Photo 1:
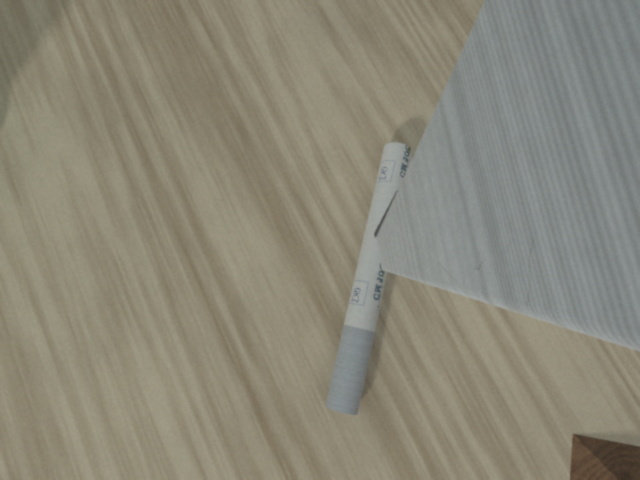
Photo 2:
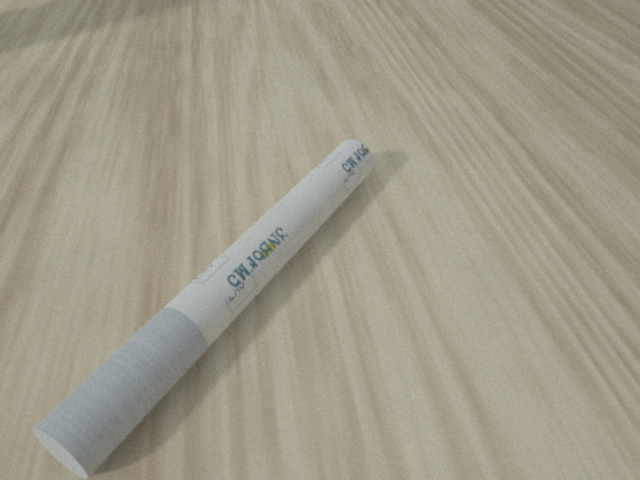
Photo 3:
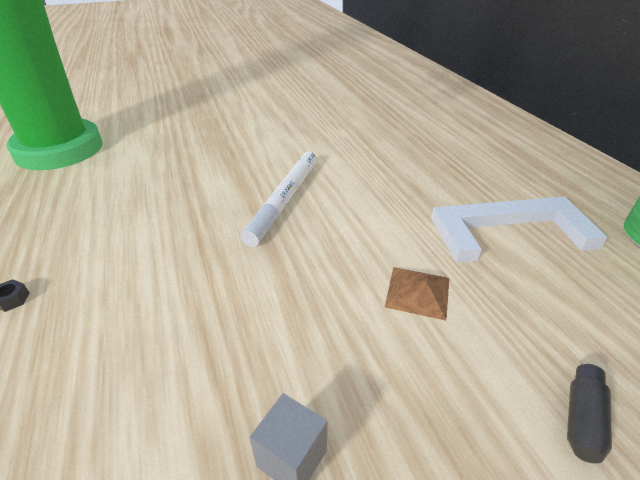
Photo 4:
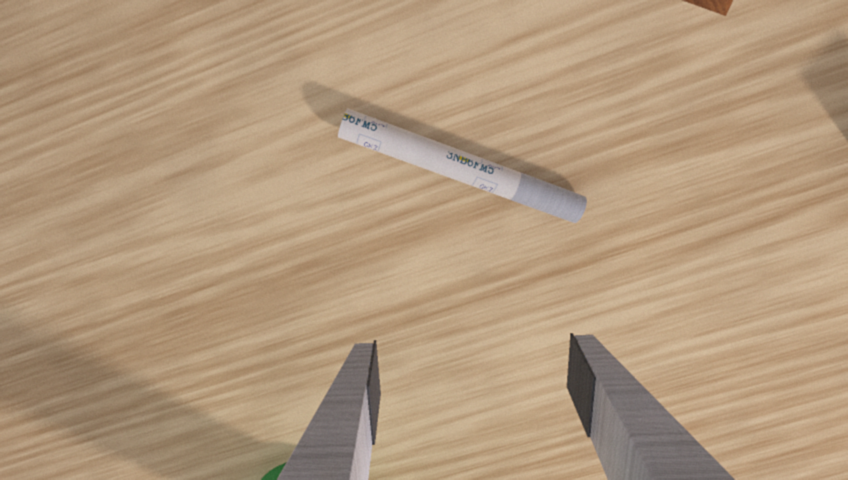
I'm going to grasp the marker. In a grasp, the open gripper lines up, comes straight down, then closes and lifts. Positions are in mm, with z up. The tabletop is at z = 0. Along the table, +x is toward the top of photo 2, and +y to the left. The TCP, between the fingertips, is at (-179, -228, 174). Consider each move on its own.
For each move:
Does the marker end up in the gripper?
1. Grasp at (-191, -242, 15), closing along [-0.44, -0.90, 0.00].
No.
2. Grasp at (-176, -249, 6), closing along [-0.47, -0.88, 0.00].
Yes.
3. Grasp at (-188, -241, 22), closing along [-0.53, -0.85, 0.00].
No.
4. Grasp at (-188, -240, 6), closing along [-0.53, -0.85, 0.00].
Yes.
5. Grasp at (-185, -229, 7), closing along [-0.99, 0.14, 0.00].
No.
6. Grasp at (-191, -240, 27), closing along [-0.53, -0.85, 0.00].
No.
